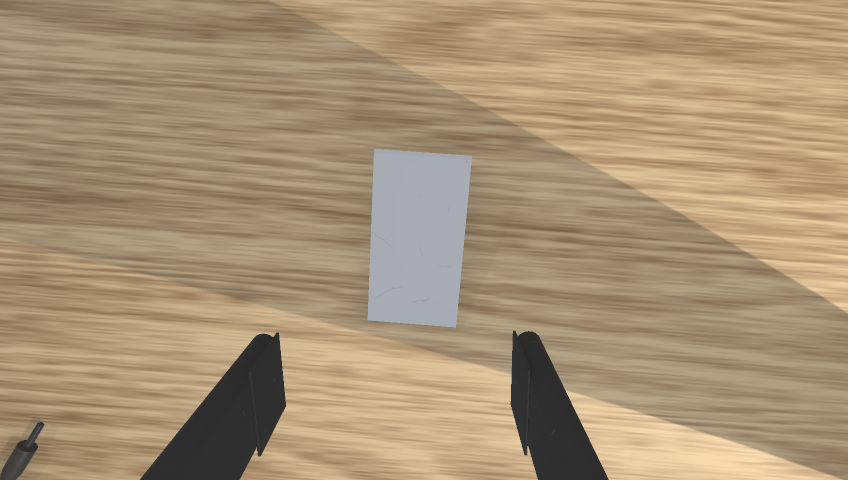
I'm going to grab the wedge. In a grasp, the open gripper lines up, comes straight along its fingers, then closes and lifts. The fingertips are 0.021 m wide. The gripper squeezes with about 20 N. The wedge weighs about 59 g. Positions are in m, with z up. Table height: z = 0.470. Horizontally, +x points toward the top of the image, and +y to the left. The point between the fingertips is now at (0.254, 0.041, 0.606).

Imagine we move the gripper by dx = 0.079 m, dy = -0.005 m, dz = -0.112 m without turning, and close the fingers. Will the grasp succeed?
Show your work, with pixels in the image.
Open fingertips: (365, 150) and (485, 148)
Their height above the table: 0.024 m
Way in: clear.
The fingers overlap it by 0.006 m from their tips.
Width at the pads: 0.047 m
Once gripped, the pads press on it head-on.
Weight: about 59 g
Center of mass: (419, 219)
The pads can hold that.
Answer: Yes

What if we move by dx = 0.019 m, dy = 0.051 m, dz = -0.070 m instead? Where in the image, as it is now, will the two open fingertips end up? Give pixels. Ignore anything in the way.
(211, 279) and (356, 277)

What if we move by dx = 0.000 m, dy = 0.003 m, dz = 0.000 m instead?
(271, 369) and (499, 368)
